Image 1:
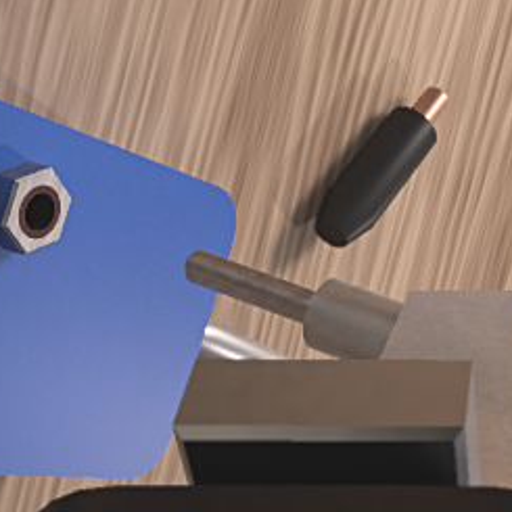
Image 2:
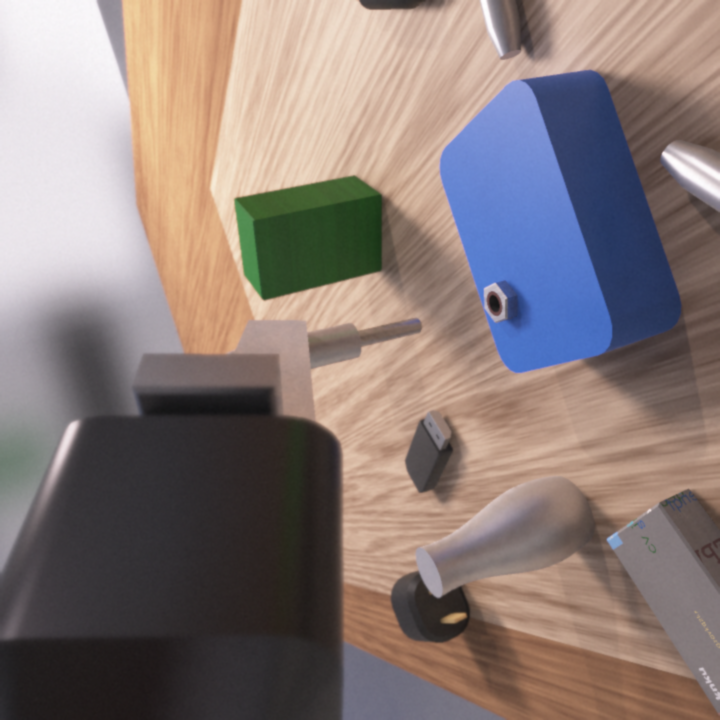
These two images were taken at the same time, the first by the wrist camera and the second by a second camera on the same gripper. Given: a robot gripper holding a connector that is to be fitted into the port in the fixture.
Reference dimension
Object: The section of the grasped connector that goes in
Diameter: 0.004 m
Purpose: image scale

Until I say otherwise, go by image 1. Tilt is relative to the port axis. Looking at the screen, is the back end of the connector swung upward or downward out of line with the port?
downward

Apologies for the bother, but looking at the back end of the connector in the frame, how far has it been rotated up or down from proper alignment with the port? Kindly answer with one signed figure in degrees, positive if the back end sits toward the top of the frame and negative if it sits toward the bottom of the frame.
-3°

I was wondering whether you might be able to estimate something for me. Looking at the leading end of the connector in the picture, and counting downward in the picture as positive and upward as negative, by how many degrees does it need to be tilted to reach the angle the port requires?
+3°

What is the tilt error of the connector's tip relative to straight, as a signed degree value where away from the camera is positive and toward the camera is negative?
-3°

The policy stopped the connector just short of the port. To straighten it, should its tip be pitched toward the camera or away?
Its tip should be pitched away from the camera.
